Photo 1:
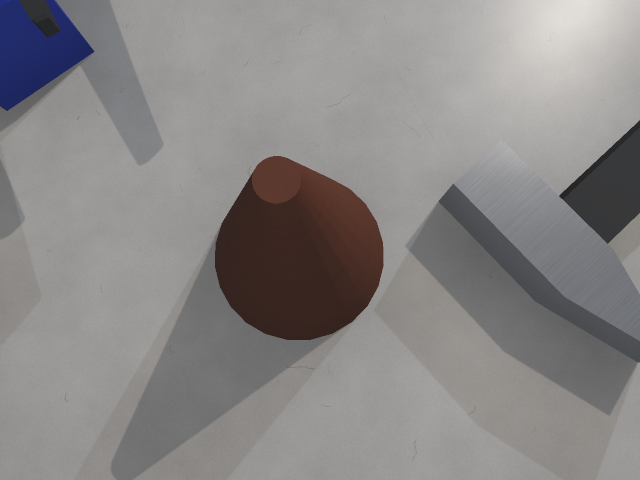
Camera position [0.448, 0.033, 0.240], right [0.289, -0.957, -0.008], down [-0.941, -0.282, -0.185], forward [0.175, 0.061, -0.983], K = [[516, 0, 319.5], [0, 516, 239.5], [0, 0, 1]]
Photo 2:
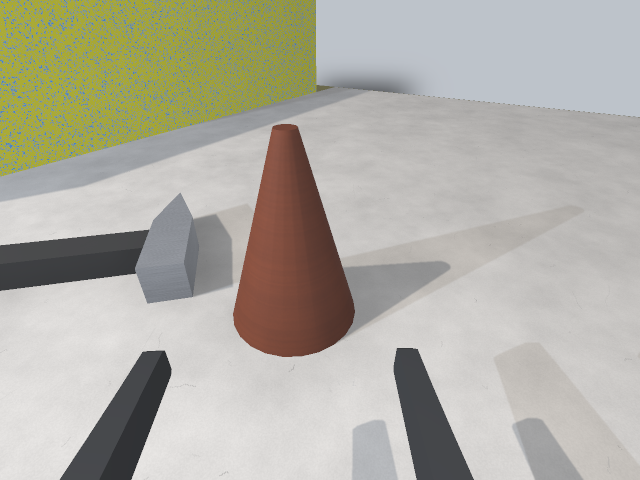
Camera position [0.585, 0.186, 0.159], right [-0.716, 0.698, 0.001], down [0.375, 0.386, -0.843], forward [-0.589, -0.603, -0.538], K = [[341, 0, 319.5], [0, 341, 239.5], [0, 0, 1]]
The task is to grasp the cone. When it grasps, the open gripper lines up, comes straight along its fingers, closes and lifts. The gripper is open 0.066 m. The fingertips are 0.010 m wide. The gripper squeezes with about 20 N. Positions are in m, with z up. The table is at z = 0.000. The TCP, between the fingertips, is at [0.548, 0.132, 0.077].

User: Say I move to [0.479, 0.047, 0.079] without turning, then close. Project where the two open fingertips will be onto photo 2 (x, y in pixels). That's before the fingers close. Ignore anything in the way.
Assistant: [223, 193] and [342, 193]

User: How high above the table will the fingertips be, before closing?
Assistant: 0.079 m

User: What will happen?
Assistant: It's held firmly, and lifts cleanly.

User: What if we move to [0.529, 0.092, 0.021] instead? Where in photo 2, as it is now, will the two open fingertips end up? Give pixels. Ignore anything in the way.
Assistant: [199, 363] and [336, 361]
